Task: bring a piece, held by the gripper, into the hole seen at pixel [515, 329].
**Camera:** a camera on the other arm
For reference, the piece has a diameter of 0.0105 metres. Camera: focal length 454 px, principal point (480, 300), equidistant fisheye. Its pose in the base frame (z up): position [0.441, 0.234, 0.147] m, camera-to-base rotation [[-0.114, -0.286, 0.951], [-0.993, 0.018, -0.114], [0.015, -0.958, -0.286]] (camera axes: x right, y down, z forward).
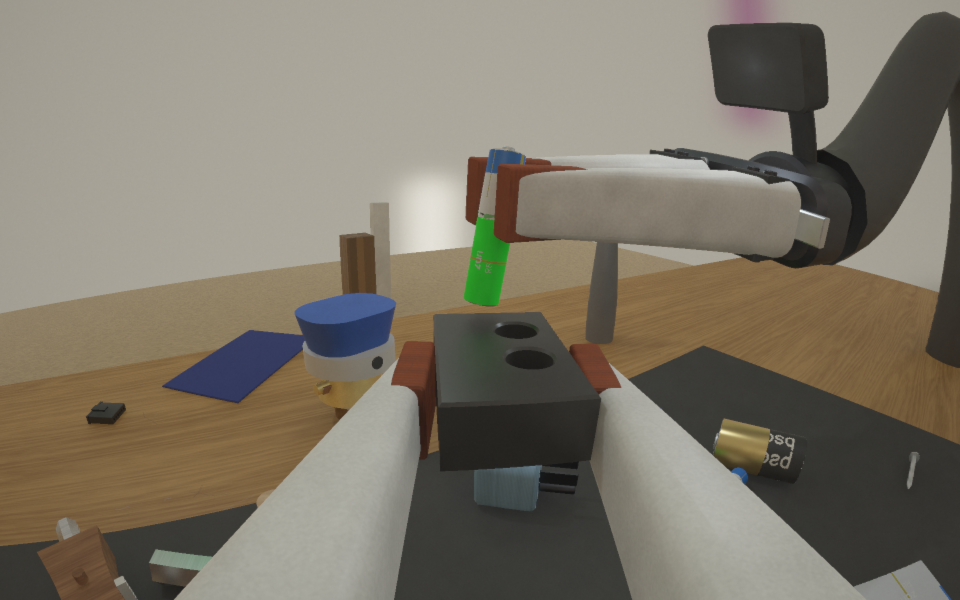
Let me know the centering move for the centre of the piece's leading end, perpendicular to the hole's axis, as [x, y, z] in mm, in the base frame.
[-12.4, -8.2, -0.4]
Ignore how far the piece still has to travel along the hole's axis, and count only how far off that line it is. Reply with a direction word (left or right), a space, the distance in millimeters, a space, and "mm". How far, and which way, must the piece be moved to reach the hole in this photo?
right 10.2 mm
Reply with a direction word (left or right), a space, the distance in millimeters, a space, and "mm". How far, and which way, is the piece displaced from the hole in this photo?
left 10.2 mm
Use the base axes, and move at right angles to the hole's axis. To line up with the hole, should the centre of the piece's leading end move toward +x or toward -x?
-x
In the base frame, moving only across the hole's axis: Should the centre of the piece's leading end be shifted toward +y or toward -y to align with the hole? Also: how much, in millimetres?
8.2 mm -y
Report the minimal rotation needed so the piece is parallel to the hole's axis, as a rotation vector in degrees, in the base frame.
[-9, -4, 0]
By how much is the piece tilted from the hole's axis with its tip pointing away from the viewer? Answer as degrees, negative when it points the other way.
-6.0
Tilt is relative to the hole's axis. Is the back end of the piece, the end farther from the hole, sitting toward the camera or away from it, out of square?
Away from it
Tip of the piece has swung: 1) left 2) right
1
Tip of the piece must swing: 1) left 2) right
2
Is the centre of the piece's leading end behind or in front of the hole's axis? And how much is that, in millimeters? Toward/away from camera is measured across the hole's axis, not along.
10.9 mm behind
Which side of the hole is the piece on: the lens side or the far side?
the far side
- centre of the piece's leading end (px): (480, 301)
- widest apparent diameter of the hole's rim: 42 px
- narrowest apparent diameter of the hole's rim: 16 px
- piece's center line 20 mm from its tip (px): (493, 234)
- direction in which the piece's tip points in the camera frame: [-0.17, 0.96, 0.21]
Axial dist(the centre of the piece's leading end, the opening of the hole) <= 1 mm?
no
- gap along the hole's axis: 4.0 mm
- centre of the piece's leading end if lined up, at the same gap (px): (516, 315)
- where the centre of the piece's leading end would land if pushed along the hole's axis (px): (480, 314)
